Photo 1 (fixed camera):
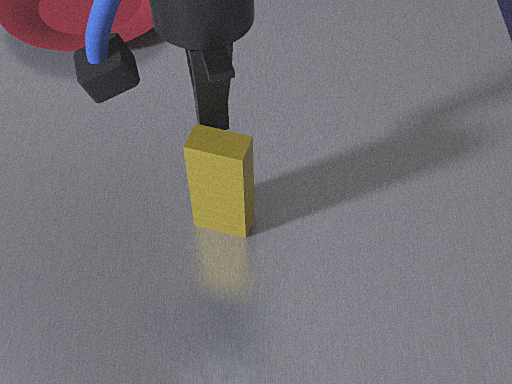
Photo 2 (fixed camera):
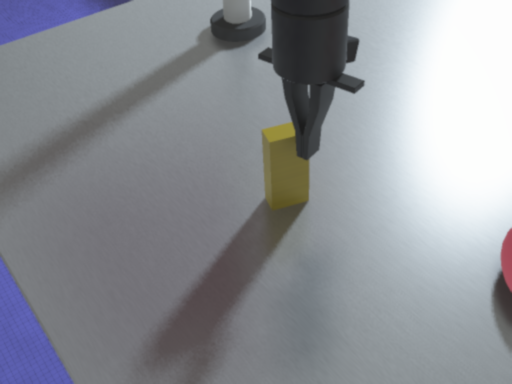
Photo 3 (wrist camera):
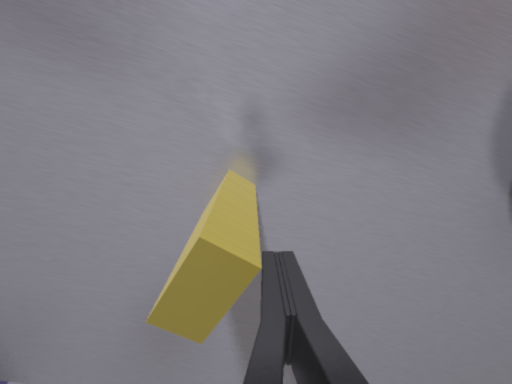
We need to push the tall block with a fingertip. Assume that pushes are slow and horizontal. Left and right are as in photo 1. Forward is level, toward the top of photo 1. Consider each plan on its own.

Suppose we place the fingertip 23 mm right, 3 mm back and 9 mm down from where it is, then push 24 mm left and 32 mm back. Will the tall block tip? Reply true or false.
true

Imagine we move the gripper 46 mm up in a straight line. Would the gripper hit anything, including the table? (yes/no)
no
